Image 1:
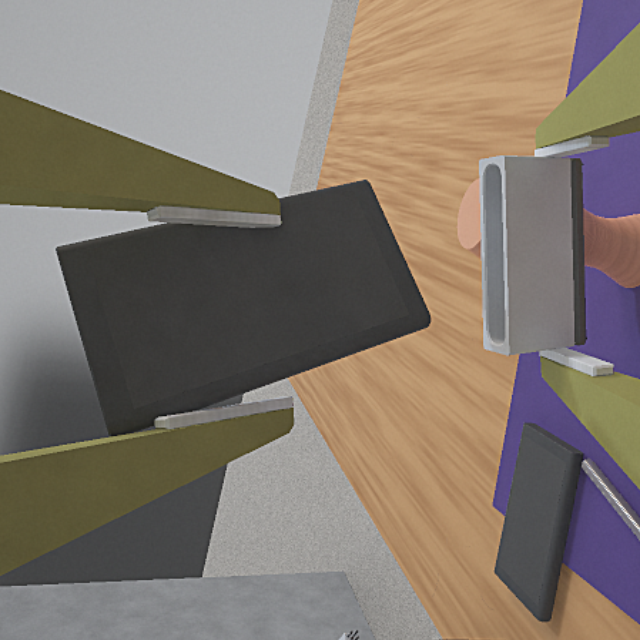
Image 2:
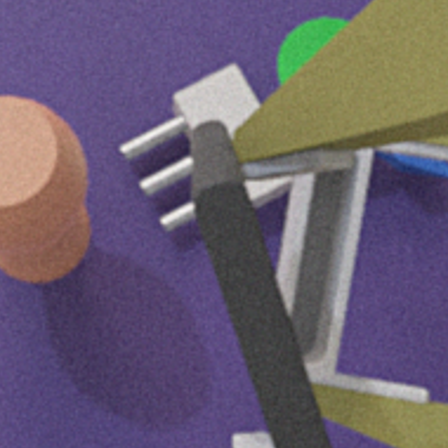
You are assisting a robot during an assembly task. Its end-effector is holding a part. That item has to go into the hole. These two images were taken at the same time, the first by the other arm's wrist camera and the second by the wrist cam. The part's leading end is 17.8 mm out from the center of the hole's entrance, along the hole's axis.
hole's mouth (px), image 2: x=322, y=254
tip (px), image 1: x=396, y=251
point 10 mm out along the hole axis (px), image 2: x=330, y=254

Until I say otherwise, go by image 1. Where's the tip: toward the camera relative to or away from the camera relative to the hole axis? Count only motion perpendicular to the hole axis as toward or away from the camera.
away

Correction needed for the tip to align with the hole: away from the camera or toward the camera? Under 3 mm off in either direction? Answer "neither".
toward

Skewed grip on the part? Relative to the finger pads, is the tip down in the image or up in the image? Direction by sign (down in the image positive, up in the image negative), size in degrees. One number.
-13
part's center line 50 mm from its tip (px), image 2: x=259, y=305
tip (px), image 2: x=241, y=231
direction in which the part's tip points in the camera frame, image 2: [0.04, -0.24, 0.97]
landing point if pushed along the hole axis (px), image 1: x=459, y=248
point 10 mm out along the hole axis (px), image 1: x=456, y=256

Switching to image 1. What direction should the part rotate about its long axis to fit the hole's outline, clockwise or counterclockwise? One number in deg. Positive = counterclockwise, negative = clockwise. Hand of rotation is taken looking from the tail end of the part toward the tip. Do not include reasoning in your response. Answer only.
-28

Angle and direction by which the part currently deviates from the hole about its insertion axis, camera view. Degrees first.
28° counterclockwise
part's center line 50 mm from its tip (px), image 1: x=181, y=312
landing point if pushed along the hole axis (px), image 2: x=235, y=233
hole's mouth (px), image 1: x=493, y=255

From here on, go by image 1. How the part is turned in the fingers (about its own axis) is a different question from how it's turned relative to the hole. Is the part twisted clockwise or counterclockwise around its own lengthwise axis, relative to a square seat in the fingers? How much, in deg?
counterclockwise, 18°

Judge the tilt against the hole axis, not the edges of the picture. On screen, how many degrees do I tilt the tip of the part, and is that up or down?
12°, down

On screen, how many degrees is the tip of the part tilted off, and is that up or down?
12°, up

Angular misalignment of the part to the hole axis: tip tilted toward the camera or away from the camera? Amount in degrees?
0°

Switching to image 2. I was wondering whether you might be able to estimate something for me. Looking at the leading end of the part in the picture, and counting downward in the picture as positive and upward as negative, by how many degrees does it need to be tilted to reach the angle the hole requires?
+12°

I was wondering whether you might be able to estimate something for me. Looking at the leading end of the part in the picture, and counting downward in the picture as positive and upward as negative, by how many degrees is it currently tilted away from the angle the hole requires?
-12°

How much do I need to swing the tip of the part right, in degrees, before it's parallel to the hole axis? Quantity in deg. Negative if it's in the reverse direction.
-1

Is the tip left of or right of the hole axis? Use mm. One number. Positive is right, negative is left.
-16.8

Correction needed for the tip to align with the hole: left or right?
right
